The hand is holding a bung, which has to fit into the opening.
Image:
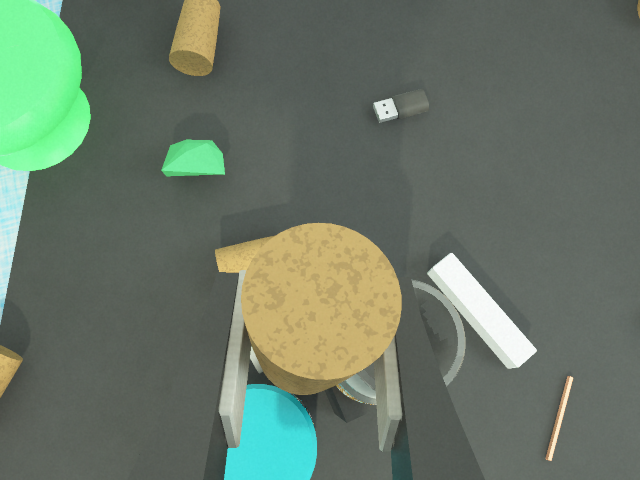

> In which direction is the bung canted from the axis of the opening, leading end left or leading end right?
Left
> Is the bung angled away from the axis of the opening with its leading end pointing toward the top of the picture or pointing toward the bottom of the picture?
Down
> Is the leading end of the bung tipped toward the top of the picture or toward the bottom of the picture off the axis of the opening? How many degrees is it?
5.8° down
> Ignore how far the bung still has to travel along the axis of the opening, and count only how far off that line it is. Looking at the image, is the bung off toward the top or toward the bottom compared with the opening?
It's off toward the bottom of the image.
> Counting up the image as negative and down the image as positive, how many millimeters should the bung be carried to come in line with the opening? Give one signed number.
-2 mm
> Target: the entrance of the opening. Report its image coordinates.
(405, 337)
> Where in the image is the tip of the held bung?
(303, 346)
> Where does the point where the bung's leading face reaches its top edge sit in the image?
(303, 301)
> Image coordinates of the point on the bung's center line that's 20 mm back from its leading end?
(310, 328)
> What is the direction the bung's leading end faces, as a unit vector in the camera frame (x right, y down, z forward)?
[-0.10, 0.38, 0.92]
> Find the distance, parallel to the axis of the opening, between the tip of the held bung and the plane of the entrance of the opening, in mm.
Can't tell exactly from nearly end-on: probably 0 to 14 mm. A look from the side would settle it.
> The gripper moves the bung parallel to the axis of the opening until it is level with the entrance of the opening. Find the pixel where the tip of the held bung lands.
(303, 346)
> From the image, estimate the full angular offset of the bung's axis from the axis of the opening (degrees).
7.1
